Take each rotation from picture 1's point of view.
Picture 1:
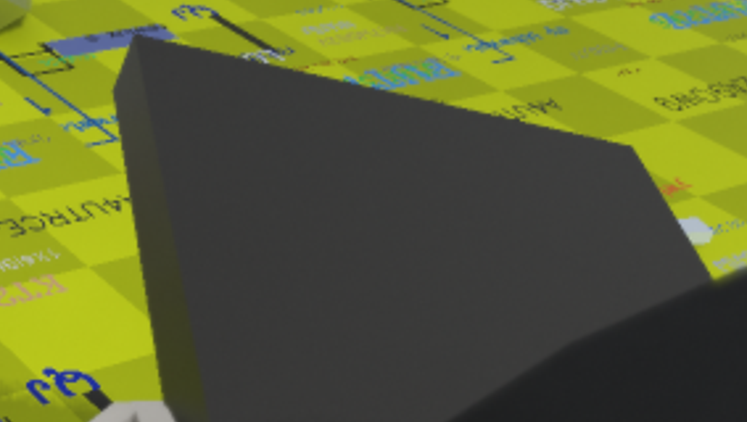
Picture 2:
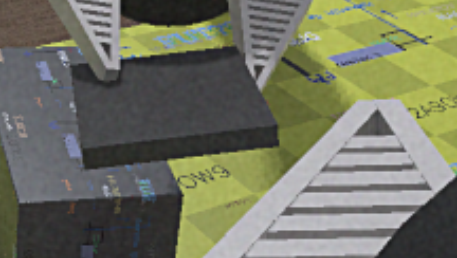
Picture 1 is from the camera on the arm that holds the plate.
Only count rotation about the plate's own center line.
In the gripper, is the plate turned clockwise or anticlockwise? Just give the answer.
clockwise
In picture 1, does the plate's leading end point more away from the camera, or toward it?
away
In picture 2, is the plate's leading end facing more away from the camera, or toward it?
toward
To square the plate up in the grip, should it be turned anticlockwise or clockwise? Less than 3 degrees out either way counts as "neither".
anticlockwise
